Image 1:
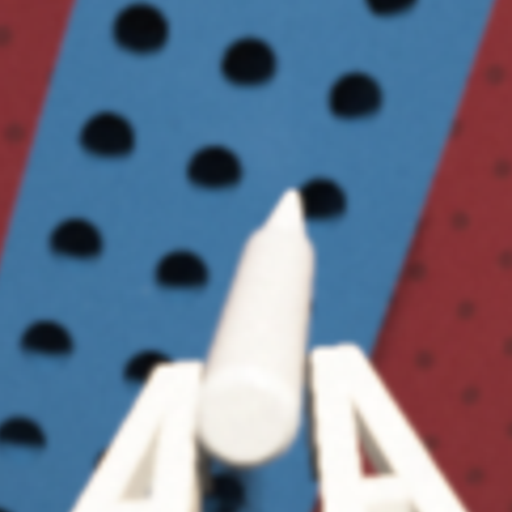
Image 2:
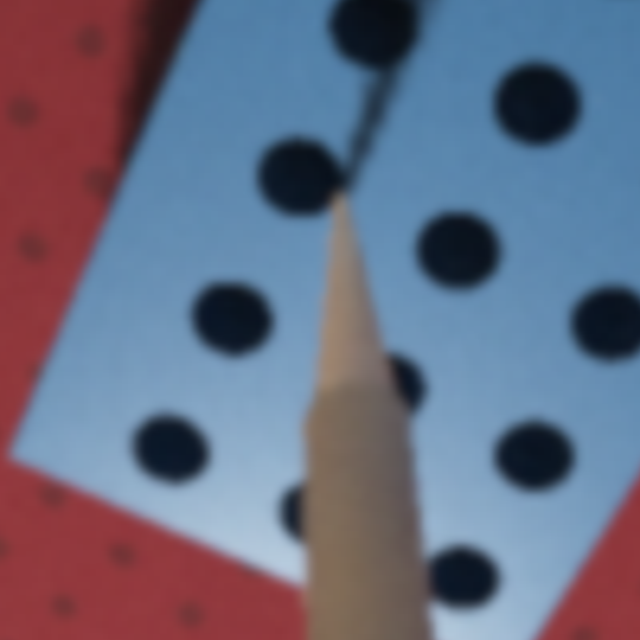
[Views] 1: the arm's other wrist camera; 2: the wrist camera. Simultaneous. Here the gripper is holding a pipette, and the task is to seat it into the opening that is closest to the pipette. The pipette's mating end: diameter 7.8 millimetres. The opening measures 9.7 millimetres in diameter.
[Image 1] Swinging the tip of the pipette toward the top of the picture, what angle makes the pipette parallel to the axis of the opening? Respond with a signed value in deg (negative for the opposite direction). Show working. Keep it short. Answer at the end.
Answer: Tip at (292, 195)
50 mm back along its center line: (277, 266)
If it were straight, that would be at (329, 278)
The difference has a component of 12.0 px toward the top of the picture
At about 7.3 px/mm, that's 12.0 / 7.3 = 1.6 mm
Its back end leans asin(1.6 / 50) = 2° that way, so its tip points toward the bottom of the picture
Answer: +2

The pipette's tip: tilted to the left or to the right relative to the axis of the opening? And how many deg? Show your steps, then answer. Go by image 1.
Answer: Tip at (292, 195)
50 mm back along its center line: (277, 266)
If it were straight, that would be at (329, 278)
The difference has a component of 52.2 px to the left
At about 7.5 px/mm, that's 52.2 / 7.5 = 7.0 mm
Its back end leans asin(7.0 / 50) = 8° that way, so its tip points to the right
Answer: right, 8°

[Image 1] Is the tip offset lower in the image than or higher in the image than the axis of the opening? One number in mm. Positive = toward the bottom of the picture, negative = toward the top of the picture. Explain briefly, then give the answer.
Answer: Tip at (292, 195), opening at (320, 205)
Gap along the axis ≈ 0.3 mm
Pushed straight in, it lands at (292, 195)
Its miss has a component of 10.4 px toward the top of the picture
Scale that way ≈ 5.71 px/mm
Offset = 10.4 / 5.71 = 1.8 mm
Answer: -1.8

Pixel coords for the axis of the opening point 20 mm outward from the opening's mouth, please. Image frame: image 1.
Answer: (335, 233)

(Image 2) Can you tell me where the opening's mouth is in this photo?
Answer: (299, 177)

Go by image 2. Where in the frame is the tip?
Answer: (342, 200)

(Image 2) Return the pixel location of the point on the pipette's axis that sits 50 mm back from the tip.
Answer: (357, 444)

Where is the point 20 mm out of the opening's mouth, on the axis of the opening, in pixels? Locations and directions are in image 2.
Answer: (273, 250)

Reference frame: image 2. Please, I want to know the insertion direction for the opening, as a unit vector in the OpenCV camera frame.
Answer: [0.09, -0.50, 0.86]

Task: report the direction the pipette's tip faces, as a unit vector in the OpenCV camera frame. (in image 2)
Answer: [-0.04, -0.54, 0.84]

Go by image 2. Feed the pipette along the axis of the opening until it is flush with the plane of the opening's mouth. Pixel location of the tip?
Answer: (342, 199)
